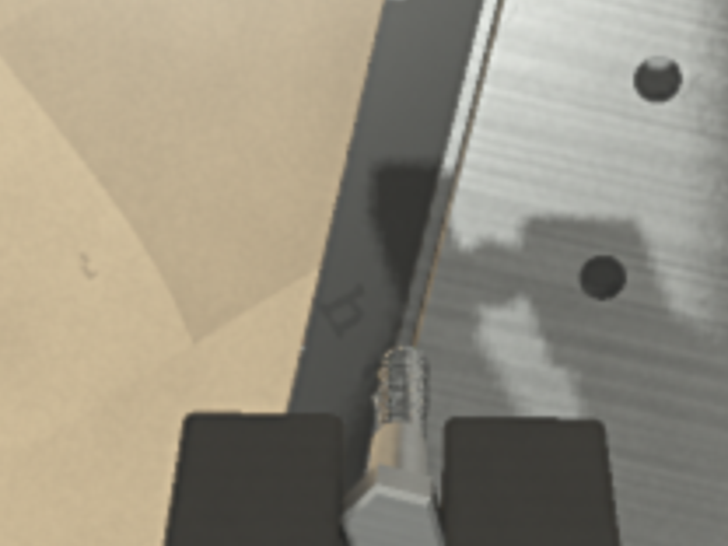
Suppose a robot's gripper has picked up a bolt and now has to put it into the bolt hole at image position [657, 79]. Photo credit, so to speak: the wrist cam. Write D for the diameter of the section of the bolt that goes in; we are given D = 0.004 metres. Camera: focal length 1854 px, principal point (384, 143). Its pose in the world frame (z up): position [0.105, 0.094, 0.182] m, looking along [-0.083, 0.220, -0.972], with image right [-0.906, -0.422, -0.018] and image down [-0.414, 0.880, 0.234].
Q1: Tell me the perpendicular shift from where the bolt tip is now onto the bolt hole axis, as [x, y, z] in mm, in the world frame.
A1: [-14.4, -25.8, 0.0]
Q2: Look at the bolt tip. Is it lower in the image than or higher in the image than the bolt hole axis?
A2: lower
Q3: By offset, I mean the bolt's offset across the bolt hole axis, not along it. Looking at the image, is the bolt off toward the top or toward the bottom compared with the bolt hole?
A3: It's off toward the bottom of the image.
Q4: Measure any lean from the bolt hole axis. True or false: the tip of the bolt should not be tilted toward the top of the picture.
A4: False
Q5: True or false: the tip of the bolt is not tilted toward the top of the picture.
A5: True
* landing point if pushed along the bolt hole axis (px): (407, 250)
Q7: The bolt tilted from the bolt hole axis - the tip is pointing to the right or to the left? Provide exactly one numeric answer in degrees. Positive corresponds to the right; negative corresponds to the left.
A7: +1
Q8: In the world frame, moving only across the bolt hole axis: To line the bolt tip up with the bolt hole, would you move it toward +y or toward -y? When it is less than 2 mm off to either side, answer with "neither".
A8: -y
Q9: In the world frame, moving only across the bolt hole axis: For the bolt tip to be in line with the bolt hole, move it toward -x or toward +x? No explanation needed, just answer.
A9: -x
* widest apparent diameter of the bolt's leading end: 49 px
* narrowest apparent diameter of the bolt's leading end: 47 px
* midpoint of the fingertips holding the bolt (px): (393, 450)
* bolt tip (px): (405, 368)
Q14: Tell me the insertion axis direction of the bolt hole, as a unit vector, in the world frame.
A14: [0.00, 0.00, -1.00]
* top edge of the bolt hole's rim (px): (658, 55)
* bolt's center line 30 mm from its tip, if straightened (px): (401, 530)
